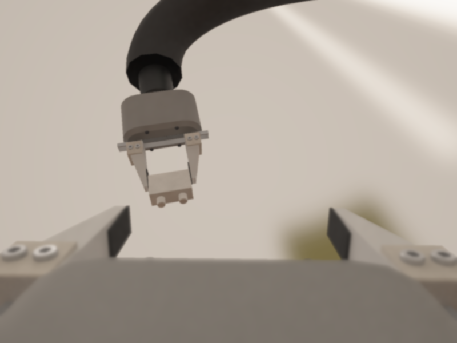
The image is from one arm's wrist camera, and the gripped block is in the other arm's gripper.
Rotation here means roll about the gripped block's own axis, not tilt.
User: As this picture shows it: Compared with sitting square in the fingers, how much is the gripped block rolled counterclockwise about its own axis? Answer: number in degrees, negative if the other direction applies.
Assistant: 0
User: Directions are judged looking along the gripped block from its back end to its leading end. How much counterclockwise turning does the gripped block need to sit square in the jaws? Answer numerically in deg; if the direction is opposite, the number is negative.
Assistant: 0
